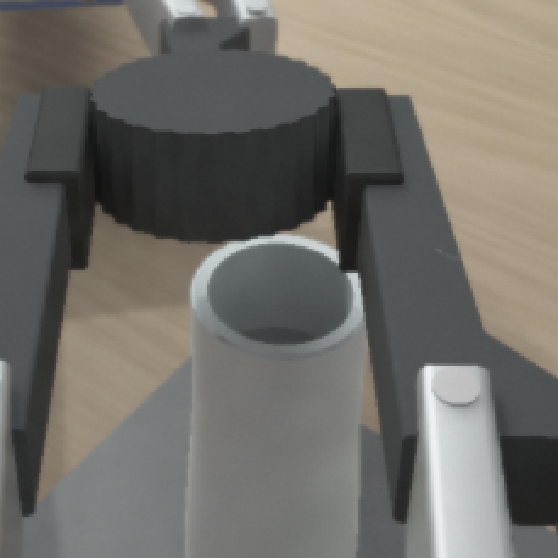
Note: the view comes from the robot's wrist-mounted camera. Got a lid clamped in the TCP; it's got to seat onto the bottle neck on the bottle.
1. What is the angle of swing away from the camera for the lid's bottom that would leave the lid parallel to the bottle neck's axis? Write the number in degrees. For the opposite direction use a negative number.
14

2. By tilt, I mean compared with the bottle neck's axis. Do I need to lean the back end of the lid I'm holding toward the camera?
Yes.

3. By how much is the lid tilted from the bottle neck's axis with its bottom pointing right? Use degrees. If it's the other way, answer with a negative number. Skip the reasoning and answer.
2

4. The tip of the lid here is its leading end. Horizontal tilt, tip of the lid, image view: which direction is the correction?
Left

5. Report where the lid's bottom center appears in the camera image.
[214, 188]

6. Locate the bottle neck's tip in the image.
[280, 291]

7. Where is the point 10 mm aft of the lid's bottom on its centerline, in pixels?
[212, 120]

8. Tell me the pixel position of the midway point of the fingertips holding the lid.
[213, 134]

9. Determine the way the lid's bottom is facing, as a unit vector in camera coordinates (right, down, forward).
[0.04, 0.95, 0.32]

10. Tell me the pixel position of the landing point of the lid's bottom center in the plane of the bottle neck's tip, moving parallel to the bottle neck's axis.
[214, 291]
